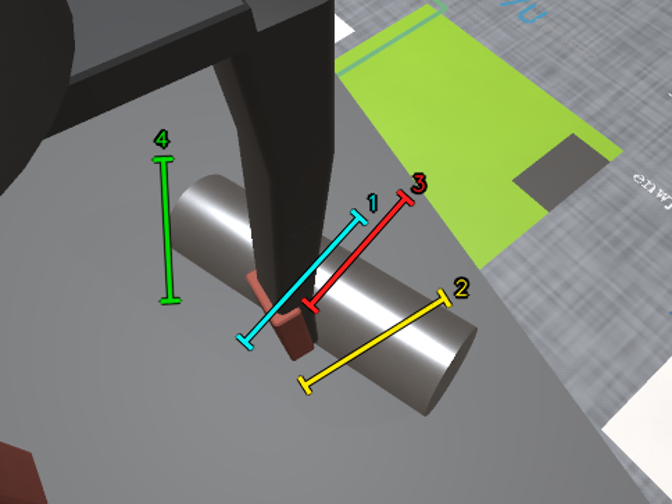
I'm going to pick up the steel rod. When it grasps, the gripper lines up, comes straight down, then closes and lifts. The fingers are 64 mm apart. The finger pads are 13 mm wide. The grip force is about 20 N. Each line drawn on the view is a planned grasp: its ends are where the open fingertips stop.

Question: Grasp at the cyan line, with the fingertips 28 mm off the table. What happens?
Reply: It slips out of the fingers as they lift.
